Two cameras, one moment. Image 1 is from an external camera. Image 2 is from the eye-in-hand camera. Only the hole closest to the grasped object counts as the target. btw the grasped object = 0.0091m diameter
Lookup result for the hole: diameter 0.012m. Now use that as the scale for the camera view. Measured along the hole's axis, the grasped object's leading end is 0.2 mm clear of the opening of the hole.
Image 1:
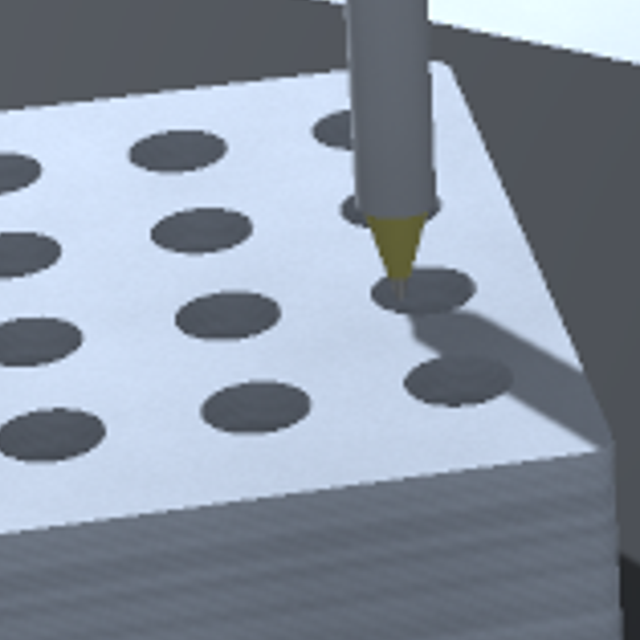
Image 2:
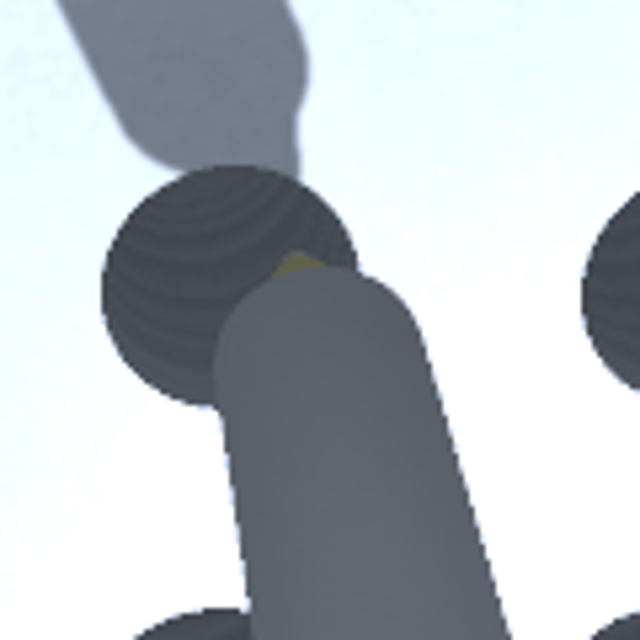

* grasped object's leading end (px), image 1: (400, 298)
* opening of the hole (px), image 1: (423, 290)
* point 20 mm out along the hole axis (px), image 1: (412, 130)
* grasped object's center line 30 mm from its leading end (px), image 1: (388, 49)
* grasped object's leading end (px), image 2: (296, 259)
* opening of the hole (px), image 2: (230, 289)
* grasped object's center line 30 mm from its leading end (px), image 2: (363, 561)
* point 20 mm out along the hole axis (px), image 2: (279, 464)
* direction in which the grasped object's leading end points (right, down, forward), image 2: [-0.03, -0.42, 0.91]
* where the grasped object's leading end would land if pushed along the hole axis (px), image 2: (296, 258)
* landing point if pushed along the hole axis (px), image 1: (400, 299)

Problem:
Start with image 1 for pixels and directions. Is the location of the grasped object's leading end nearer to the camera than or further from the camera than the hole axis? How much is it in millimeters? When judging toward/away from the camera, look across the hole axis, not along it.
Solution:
nearer, 2 mm

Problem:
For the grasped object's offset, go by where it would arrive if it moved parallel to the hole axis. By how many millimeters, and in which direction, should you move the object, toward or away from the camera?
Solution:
2 mm away from the camera

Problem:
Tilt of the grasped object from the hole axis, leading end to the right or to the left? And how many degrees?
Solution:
left, 1°

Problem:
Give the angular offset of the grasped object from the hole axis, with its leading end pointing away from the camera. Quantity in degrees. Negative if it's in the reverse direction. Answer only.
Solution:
-2

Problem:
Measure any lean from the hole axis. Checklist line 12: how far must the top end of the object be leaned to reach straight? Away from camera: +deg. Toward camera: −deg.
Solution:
-2°

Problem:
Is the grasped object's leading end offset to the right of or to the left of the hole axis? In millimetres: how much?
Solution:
left, 3 mm

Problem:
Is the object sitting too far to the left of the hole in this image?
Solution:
Yes
